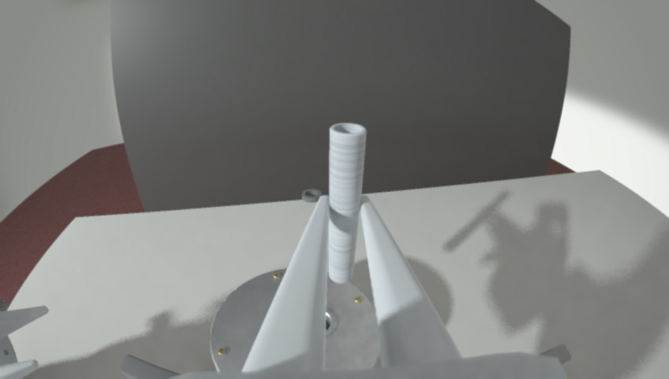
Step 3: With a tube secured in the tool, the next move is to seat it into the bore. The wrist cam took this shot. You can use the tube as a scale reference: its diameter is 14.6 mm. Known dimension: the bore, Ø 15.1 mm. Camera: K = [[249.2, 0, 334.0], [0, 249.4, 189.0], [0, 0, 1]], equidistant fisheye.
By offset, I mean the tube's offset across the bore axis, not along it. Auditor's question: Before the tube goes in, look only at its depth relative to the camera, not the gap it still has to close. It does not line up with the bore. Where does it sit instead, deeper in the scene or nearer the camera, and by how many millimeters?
Deeper in the scene, 19 mm

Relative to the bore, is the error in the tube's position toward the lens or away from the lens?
Away from the lens

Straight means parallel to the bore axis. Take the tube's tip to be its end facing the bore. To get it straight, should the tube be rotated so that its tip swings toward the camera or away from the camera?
Toward the camera

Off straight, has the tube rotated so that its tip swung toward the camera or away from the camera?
Away from the camera

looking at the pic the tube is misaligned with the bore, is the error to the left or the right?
to the right

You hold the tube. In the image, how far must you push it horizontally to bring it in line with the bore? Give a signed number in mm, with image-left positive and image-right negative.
+14 mm
